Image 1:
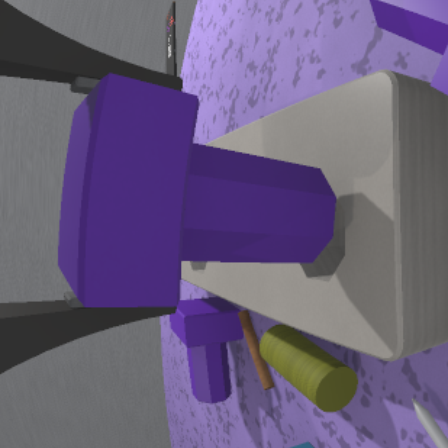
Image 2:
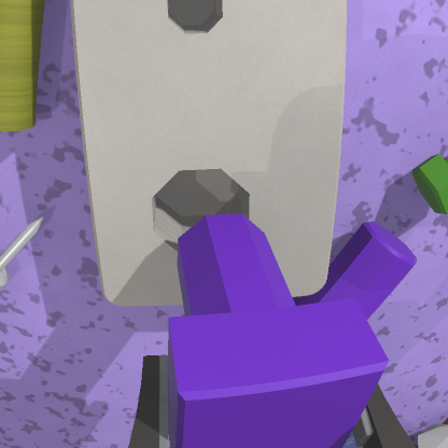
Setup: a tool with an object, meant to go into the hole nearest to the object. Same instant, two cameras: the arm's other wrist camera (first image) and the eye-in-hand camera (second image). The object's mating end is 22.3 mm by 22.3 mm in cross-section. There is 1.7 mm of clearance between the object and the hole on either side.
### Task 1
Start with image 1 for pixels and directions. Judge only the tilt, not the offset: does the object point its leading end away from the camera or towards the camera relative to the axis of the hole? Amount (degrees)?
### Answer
Away, 7°
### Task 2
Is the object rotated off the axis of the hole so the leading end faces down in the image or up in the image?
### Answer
Down
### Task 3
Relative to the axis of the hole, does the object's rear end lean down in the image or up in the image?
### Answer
Up
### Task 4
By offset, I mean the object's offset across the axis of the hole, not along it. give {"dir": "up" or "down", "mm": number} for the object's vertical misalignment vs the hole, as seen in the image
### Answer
{"dir": "up", "mm": 4.2}
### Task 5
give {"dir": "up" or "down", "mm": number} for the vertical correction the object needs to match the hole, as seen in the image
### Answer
{"dir": "down", "mm": 4.2}
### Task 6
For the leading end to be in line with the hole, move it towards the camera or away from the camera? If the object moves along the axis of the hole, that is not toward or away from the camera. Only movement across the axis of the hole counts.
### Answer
Away
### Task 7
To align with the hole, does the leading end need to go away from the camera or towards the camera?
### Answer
Away
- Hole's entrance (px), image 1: (315, 231)
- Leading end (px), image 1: (307, 215)
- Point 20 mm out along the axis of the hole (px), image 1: (247, 234)
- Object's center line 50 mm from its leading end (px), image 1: (101, 191)
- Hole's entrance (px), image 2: (201, 214)
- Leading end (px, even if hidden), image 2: (219, 247)
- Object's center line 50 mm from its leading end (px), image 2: (266, 410)
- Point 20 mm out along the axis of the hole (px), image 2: (206, 254)
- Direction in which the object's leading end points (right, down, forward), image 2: [-0.10, -0.39, 0.91]
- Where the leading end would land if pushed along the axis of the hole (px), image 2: (217, 234)
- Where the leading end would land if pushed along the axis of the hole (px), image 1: (329, 214)
